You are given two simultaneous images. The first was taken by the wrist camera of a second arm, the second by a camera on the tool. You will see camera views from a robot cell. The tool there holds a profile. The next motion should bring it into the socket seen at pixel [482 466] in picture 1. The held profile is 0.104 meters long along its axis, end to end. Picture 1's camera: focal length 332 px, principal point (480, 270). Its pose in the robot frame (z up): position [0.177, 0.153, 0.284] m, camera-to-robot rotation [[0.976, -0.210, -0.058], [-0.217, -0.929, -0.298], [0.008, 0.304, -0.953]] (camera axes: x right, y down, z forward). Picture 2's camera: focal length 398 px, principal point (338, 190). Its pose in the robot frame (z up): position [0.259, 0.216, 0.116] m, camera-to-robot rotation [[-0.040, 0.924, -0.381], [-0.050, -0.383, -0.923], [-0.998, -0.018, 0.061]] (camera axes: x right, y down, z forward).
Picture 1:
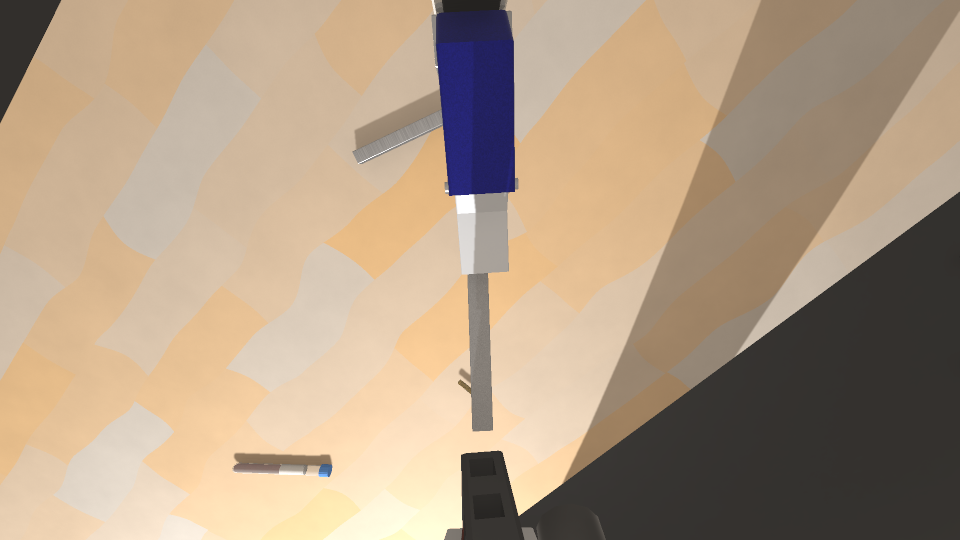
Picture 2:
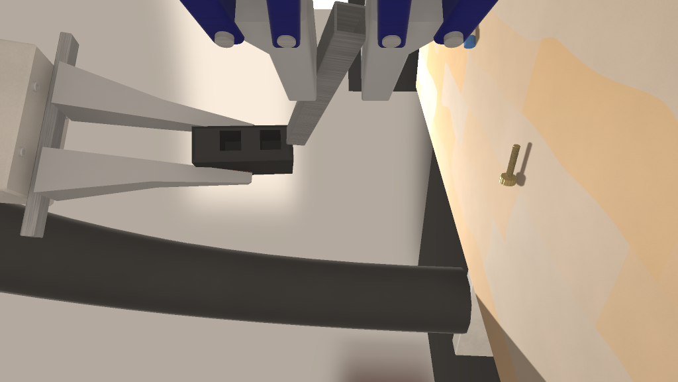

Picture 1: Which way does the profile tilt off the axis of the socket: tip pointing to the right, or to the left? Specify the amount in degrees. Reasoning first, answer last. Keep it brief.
Tip at (482, 426)
50 mm back along its center line: (479, 324)
If it were straight, that would be at (481, 327)
The difference has a component of 2.1 px to the left
At about 2.07 px/mm, that's 2.1 / 2.07 = 1.0 mm
Its rear end leans asin(1.0 / 50) = 1° that way, so its tip points to the right
Final answer: 1° right
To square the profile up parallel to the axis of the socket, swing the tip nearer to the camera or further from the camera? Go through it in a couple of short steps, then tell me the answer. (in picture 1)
Tip at (482, 426)
50 mm back along its center line: (479, 324)
If it were straight, that would be at (481, 327)
The difference has a component of 3.5 px further from the camera
At about 0.59 px/mm, that's 3.5 / 0.59 = 5.9 mm
Its rear end leans asin(5.9 / 50) = 7° that way, so its tip points nearer to the camera
Final answer: Further
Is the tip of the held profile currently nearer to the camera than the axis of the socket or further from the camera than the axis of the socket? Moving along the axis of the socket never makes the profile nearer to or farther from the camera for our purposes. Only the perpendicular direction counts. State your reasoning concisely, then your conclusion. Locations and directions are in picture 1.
Picture 1: tip at (482, 426), socket at (482, 466)
Picture 2: tip at (296, 136), socket at (270, 139)
Let g be the gap along the axis, d the offset away from picture 1's camera, and s the offset to the right in picture 1
s ≈ 0.3 mm
In picture 1 it looks 17.2 mm out along the axis: 0.79 g + 0.61 d = 17.2
In picture 2 it looks 13.6 mm across the axis (right is positive): 0.99 d - 0.17 s = 13.6
Solving: g = 11.1 mm, d = 13.8 mm
Final answer: Further
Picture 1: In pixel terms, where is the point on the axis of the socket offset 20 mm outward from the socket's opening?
(481, 425)
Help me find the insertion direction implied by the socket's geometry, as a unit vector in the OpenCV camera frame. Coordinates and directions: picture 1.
[0.01, 0.99, 0.12]
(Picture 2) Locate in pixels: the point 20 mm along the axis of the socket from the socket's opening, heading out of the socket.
(269, 127)
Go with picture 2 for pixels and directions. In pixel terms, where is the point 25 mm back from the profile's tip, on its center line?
(303, 119)
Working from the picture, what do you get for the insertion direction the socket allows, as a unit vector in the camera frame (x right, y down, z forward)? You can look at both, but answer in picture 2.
[-0.13, 0.18, 0.98]
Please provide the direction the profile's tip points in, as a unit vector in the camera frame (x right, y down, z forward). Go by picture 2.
[-0.25, 0.19, 0.95]
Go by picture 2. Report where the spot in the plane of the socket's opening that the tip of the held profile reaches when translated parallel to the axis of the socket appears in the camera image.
(295, 142)
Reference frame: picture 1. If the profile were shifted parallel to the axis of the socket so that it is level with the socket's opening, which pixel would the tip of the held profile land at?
(482, 447)
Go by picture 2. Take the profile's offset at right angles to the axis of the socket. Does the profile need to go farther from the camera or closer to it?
Farther from the camera, by 1.3 mm.
